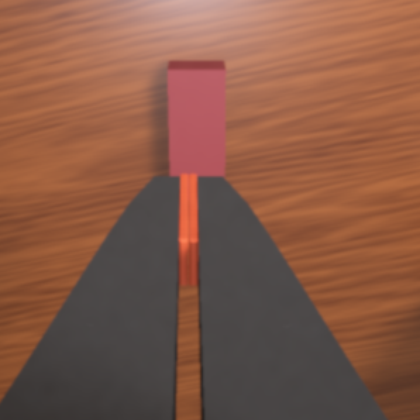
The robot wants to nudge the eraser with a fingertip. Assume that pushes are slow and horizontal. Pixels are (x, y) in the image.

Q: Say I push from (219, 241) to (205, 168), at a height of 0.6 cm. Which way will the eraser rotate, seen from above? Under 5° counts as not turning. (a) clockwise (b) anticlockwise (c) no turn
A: c
